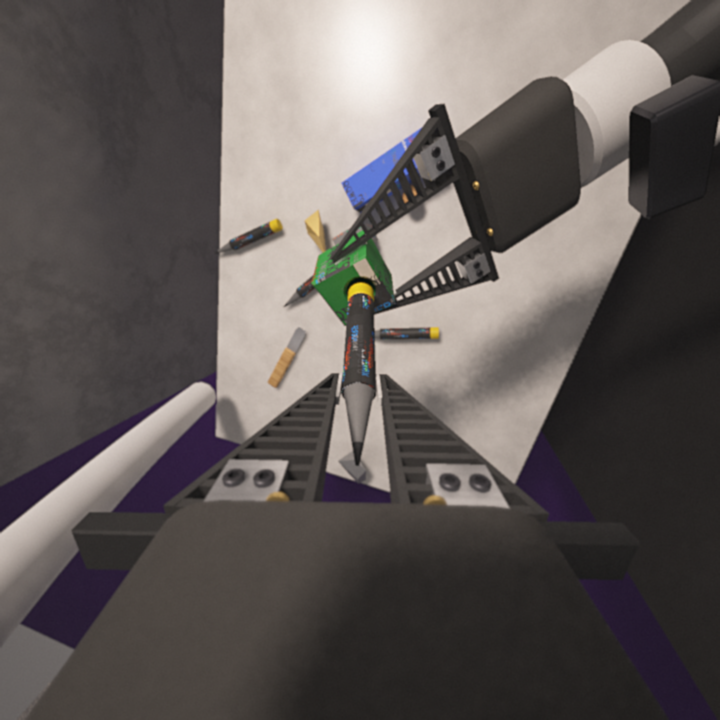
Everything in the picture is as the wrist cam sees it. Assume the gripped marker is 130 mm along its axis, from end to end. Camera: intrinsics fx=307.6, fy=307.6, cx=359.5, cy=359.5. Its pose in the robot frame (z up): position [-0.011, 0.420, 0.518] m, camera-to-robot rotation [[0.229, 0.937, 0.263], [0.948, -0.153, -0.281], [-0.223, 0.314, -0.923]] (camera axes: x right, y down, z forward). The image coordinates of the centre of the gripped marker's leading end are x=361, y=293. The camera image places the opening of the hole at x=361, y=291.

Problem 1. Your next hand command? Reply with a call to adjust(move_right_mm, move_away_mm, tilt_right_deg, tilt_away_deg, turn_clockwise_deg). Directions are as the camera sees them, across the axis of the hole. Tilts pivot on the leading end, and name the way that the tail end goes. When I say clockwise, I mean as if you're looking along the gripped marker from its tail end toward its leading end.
adjust(0.0, 0.0, 0, 0, 0)
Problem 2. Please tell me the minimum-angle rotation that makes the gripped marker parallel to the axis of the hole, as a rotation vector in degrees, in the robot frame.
[0, 0, 0]
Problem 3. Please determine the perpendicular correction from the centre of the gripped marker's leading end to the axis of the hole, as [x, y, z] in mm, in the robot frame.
[0.0, 0.0, 0.0]
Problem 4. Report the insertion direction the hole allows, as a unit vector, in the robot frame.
[-0.48, -0.08, -0.88]
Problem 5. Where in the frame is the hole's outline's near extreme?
x=361, y=278
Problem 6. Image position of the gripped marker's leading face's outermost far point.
x=360, y=302
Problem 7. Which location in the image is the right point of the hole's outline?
x=376, y=292
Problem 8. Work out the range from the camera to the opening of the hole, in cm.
22.8 cm
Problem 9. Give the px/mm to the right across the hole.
1.4
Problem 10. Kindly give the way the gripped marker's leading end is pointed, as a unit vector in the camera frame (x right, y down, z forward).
[0.01, -0.71, 0.70]
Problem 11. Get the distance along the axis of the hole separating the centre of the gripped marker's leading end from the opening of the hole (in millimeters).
2.3
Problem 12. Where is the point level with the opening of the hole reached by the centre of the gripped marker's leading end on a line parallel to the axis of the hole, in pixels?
x=361, y=291
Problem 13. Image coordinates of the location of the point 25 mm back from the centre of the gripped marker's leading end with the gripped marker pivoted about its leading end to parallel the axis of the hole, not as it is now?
x=360, y=314
